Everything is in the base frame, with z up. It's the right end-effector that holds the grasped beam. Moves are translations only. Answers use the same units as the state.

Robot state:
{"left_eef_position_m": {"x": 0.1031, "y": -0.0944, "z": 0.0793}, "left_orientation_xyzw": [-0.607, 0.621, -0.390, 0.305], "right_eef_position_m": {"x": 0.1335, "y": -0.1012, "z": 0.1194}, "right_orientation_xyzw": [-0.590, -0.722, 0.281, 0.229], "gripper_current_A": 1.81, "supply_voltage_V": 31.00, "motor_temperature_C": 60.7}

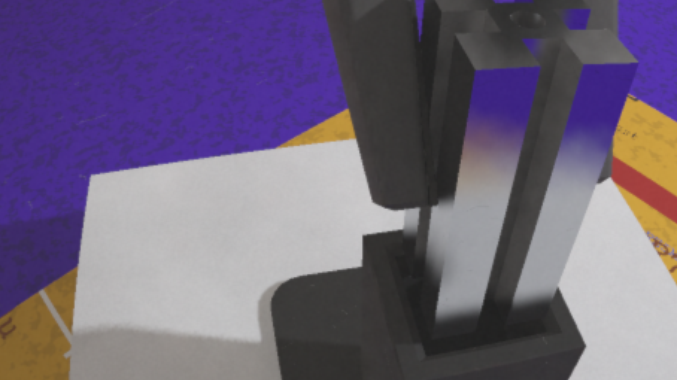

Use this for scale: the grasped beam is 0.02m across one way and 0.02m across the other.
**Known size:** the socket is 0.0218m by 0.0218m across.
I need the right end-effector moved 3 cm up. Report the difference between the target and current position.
{"x": 0.0000, "y": 0.0000, "z": 0.0300}
